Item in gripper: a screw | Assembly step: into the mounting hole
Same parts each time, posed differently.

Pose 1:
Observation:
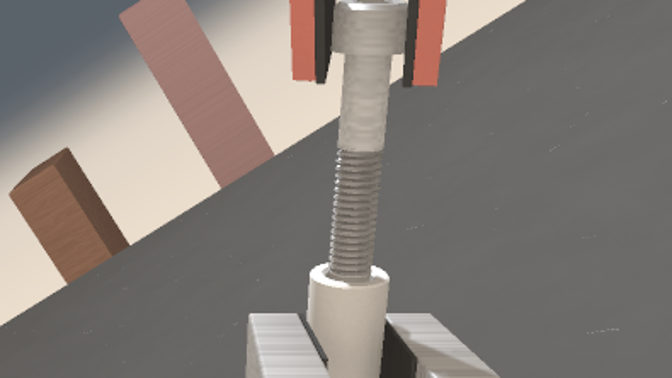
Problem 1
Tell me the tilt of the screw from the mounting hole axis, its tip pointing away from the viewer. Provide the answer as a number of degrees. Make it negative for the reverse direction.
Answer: 0

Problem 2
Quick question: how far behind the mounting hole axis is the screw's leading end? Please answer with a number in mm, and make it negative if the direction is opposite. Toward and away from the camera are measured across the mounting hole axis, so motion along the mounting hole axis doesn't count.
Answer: 0

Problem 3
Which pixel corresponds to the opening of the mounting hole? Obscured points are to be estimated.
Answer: (349, 273)

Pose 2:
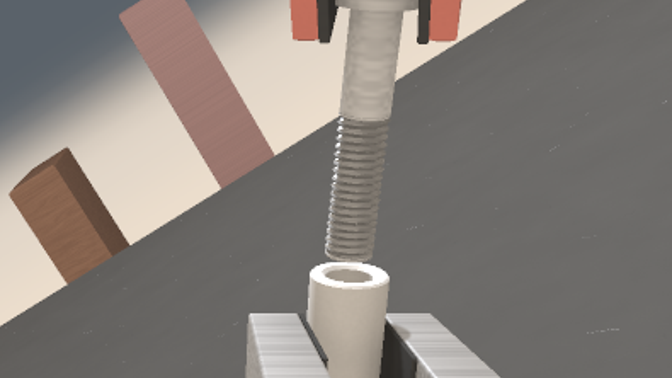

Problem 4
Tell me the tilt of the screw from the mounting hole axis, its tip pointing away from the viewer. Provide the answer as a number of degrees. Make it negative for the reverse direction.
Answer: 2

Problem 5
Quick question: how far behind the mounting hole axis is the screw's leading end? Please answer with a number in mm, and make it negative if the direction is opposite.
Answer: -16

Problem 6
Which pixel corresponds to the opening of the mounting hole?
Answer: (349, 273)

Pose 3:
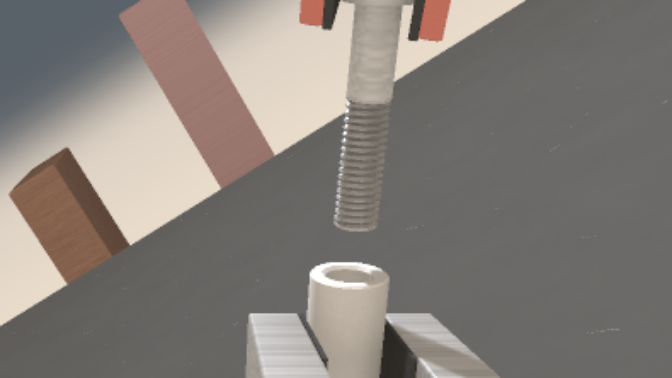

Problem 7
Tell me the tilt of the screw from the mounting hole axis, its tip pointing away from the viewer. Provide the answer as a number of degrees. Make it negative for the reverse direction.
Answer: 2

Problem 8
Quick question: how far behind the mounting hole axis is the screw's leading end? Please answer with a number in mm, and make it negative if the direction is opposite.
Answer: 4

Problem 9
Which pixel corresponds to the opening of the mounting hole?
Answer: (349, 273)

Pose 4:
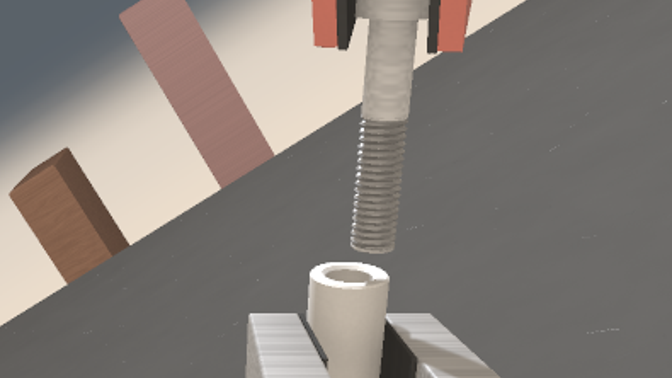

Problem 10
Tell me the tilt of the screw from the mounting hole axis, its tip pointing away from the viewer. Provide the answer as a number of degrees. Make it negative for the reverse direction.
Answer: 0

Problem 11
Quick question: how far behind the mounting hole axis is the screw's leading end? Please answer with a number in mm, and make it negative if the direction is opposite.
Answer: -2

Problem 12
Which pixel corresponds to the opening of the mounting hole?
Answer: (349, 273)

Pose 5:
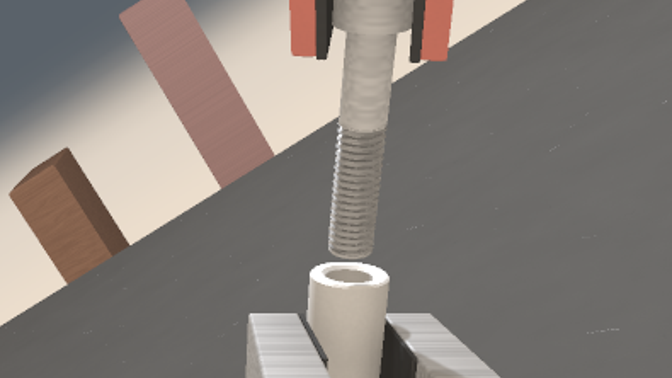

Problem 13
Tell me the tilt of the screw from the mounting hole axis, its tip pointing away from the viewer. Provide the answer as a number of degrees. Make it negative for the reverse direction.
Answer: 9

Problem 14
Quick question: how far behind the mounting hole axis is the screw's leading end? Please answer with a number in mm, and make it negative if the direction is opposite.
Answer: -5

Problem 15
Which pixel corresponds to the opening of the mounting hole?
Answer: (349, 273)

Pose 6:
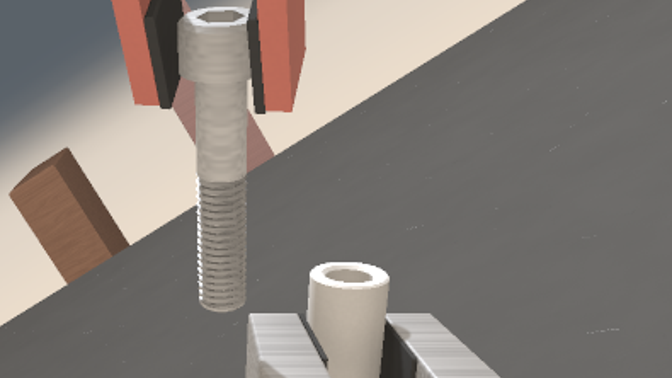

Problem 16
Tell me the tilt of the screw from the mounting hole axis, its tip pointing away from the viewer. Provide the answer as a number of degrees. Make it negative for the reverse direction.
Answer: 9

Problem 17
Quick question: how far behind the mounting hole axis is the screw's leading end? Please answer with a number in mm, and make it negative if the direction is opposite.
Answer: -20

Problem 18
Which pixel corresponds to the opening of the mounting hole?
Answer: (349, 273)

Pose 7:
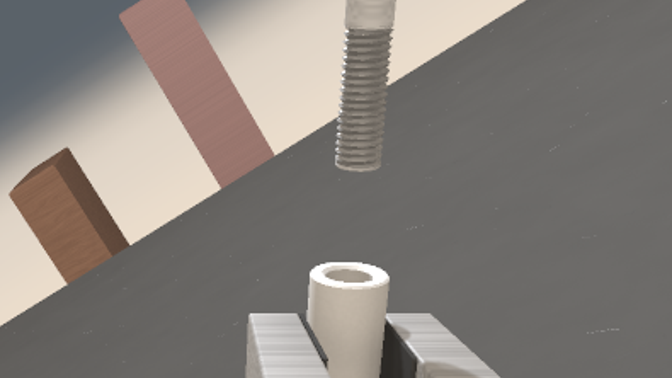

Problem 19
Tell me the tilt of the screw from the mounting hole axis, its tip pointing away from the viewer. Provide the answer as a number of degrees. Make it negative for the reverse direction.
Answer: 2

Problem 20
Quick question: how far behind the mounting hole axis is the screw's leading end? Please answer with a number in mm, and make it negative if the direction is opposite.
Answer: -4

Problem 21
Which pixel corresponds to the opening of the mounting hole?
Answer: (349, 273)

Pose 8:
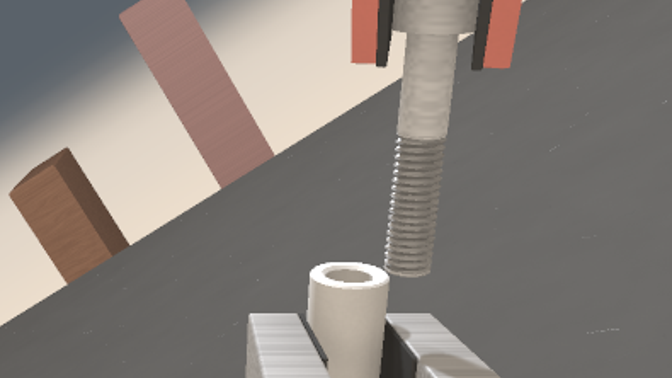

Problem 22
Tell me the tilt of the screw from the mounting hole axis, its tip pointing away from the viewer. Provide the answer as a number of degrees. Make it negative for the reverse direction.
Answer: 0

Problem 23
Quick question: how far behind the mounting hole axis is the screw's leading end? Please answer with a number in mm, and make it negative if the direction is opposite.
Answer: -9

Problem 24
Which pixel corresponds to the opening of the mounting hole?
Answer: (349, 273)
